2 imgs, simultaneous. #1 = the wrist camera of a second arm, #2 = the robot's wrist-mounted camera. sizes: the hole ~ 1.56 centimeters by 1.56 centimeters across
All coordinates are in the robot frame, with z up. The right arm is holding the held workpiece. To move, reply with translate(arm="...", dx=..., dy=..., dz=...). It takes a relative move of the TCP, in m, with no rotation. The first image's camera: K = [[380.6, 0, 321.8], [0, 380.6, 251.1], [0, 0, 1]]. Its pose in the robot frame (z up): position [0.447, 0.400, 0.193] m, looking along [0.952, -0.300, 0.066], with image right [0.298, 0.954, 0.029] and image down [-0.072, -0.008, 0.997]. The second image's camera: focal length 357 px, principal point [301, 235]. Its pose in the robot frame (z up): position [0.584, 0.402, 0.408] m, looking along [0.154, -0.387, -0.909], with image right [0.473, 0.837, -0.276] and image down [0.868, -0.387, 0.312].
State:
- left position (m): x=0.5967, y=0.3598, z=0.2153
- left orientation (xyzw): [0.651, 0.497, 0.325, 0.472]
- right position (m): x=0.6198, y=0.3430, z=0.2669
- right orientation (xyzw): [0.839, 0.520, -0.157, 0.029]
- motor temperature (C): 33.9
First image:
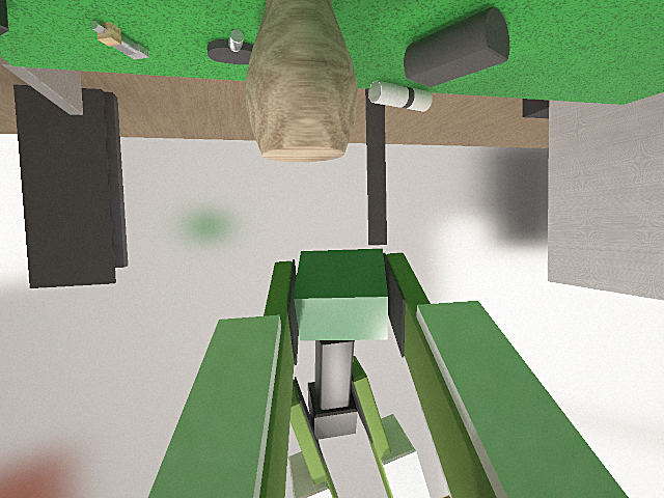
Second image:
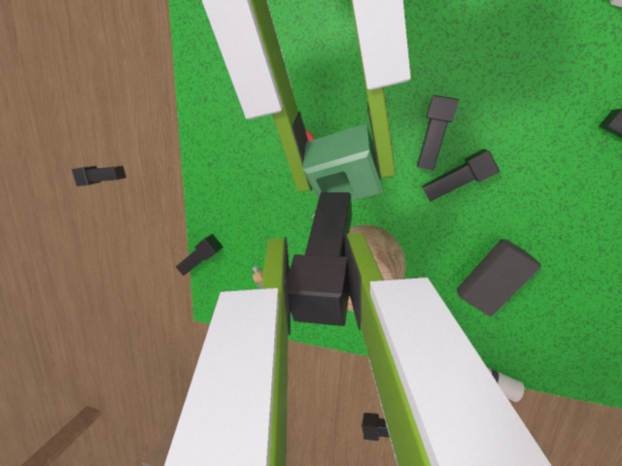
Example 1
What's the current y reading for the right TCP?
0.3430

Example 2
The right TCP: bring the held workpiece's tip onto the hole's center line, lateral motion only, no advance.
translate(arm="right", dx=-0.0017, dy=0.0003, dz=0.0011)
